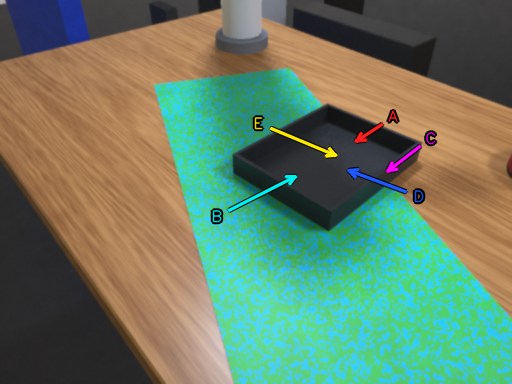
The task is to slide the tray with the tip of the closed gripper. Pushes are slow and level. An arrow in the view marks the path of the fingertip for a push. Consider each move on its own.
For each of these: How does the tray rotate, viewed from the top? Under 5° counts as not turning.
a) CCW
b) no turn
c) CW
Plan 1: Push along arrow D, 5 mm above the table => b
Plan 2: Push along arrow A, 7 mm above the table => b
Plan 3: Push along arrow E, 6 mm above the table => c
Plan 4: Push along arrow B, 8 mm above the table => b
